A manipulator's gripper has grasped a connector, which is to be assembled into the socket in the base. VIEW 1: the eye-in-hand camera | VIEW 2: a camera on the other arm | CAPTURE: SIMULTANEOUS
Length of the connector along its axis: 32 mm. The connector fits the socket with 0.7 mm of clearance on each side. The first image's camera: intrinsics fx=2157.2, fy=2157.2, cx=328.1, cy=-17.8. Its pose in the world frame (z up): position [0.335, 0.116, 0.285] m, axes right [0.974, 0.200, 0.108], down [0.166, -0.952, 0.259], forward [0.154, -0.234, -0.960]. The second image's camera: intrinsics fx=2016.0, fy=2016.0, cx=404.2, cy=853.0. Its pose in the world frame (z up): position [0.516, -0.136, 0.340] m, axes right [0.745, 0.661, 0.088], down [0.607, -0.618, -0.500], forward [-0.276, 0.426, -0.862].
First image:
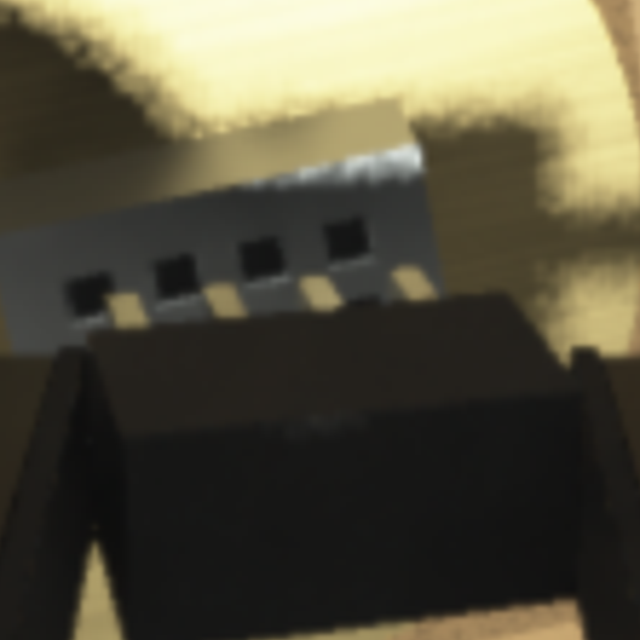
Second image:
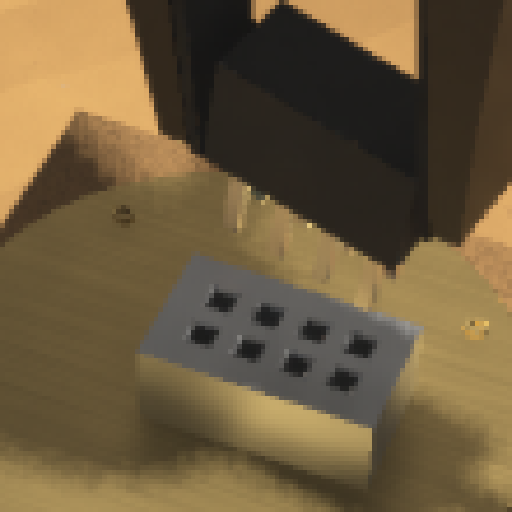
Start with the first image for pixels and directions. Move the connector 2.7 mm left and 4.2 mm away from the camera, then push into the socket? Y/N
No. Tilt the connector's back end 7 degrees left, pivoting on its leading end. Twist it 11 degrees counterclockwise, as seen from its back end. Then make that move, and slide it straight in.
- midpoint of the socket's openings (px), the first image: (228, 310)
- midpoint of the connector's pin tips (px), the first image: (265, 339)
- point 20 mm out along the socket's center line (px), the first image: (243, 408)
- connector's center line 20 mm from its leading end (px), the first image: (319, 446)
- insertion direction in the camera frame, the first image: [-0.11, -0.26, 0.96]
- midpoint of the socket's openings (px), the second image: (281, 339)
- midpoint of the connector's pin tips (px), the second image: (312, 248)
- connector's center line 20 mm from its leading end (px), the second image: (334, 151)
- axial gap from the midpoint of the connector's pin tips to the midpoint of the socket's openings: 16.7 mm
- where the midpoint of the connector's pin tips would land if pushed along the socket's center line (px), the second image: (307, 327)
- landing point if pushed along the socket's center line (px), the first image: (250, 263)
